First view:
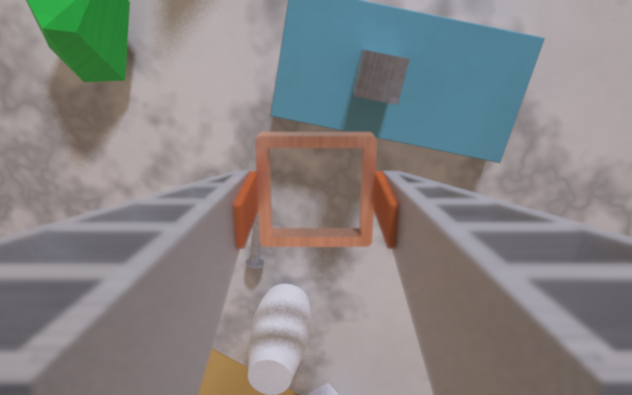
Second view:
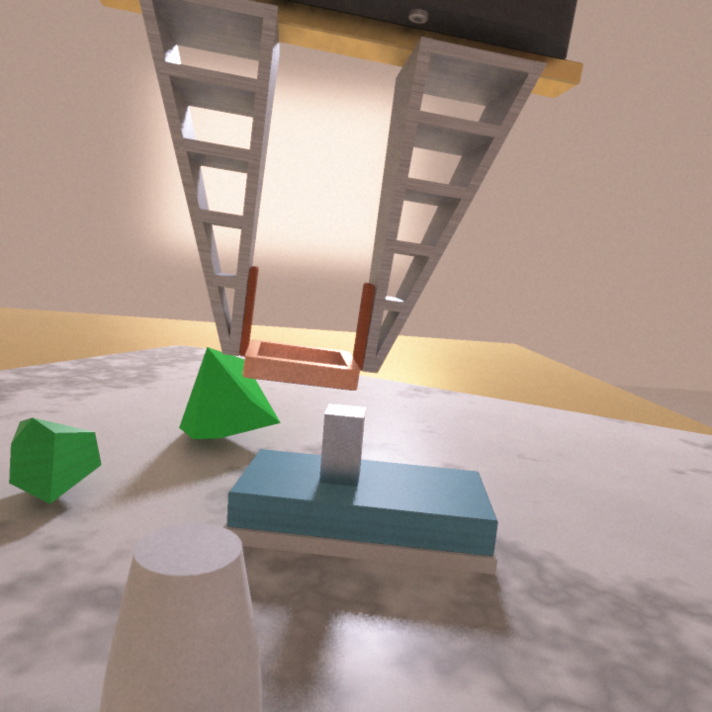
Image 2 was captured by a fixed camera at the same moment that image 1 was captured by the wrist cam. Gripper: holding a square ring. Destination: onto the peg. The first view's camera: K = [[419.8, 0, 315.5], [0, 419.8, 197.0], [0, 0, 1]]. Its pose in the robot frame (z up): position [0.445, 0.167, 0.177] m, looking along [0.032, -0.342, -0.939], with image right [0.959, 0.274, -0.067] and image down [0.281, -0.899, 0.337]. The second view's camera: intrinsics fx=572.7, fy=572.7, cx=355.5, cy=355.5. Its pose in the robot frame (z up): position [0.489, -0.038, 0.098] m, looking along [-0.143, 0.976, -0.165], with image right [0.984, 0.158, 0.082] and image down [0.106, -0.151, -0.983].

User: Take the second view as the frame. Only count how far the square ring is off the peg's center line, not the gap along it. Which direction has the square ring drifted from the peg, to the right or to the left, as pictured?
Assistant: It has drifted to the left.

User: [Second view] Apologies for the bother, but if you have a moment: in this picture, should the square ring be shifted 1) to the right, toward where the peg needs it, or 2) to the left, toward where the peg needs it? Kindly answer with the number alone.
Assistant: 1

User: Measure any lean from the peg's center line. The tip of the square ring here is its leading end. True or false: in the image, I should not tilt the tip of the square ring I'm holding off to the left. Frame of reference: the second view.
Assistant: True

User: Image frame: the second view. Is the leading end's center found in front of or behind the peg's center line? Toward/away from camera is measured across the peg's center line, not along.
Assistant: In front

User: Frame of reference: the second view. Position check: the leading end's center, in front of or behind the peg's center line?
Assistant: In front

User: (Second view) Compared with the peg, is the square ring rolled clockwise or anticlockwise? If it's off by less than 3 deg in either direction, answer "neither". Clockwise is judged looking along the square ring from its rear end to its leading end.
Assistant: Anticlockwise
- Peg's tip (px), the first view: (381, 77)
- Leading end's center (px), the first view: (316, 187)
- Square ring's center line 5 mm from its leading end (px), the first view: (316, 192)
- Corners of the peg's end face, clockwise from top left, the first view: (364, 49), (409, 58), (397, 105), (354, 96)
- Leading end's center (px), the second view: (299, 373)
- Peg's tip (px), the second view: (345, 410)
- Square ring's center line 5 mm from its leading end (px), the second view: (301, 356)
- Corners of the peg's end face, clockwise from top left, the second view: (329, 404), (365, 407), (363, 417), (324, 413)
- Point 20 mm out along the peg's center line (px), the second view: (350, 356)
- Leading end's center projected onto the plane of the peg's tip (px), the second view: (295, 432)
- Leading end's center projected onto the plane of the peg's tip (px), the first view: (319, 169)
